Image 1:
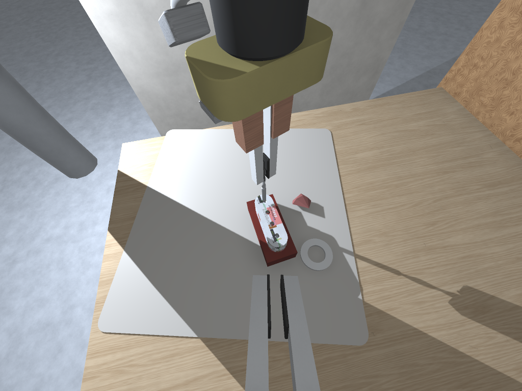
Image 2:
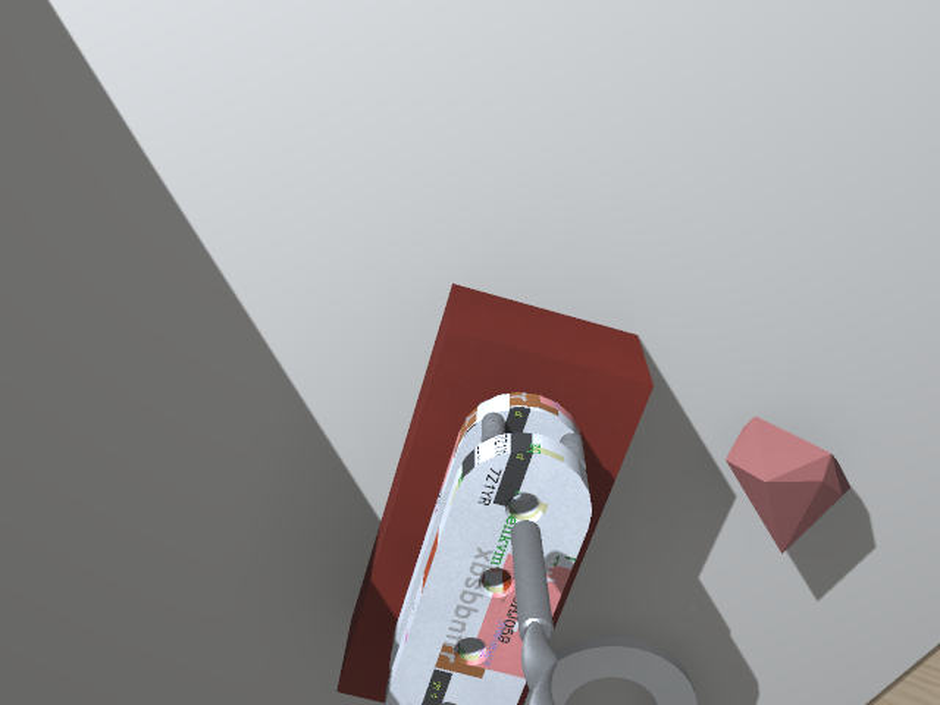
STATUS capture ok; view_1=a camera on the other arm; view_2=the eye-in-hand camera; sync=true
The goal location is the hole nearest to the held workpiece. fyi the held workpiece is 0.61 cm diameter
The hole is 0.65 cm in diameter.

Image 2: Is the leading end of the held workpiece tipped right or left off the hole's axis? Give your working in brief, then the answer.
Leading end at (525, 531)
30 mm back along its center line: (535, 624)
If it were straight, that would be at (529, 631)
The difference has a component of 6.3 px right
At about 5.74 px/mm, that's 6.3 / 5.74 = 1.1 mm
Its back end leans asin(1.1 / 30) = 2° that way, so its leading end points left
Final answer: Left
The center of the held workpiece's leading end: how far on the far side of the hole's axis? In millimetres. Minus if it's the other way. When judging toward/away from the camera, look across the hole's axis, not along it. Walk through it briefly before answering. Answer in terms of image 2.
Image 2: leading end at (525, 531), hole at (524, 508)
Image 1: leading end at (264, 200), hole at (263, 201)
Let g be the gap along the axis, d the offset away from image 2's camera, and s the offset to the right in image 2
s ≈ 0.1 mm
In image 2 it looks 4.5 mm out along the axis: 0.55 g + 0.83 d = 4.5
In image 1 it looks 2.4 mm out along the axis: 0.48 g - 0.71 d + 0.52 s = 2.4
Solving: g = 6.5 mm, d = 1.1 mm
Final answer: 1.1
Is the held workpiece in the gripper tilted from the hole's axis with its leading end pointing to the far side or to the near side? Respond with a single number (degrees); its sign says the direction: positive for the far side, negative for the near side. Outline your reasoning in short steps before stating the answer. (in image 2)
If it were straight, the held workpiece would be seen about 35° from end-on
It's seen about 32° from end-on
Its back end leans 35 - 32 = 3° to the near side, so its leading end points to the far side
Final answer: 3
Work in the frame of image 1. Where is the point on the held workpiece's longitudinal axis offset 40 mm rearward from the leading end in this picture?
(263, 184)
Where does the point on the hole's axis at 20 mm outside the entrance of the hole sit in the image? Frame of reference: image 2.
(526, 568)
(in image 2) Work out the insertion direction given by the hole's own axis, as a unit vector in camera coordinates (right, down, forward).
[0.03, -0.41, 0.91]
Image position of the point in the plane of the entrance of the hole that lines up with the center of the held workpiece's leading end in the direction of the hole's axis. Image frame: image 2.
(524, 513)
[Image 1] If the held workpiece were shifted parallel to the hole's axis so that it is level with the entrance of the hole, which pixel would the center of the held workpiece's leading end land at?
(264, 202)
